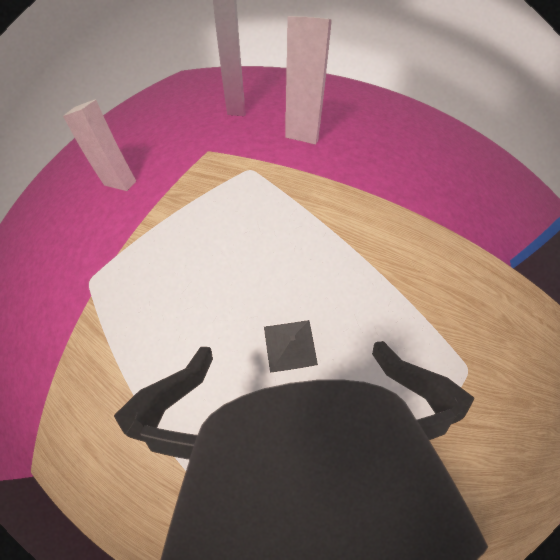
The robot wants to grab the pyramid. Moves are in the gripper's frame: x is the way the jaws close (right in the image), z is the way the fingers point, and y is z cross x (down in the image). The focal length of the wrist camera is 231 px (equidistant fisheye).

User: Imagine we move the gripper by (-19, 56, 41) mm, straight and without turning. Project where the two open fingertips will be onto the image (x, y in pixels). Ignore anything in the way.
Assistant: (212, 379) and (328, 379)

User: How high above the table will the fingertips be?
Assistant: -3 mm

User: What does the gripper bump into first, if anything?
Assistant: The table
